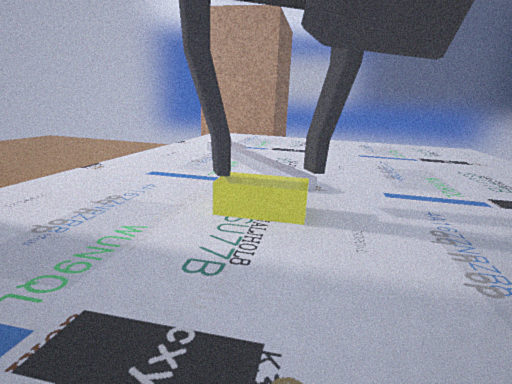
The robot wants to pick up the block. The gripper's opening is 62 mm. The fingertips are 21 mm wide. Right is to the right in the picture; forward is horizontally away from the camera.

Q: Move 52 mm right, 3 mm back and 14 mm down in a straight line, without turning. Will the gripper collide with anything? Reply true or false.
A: true
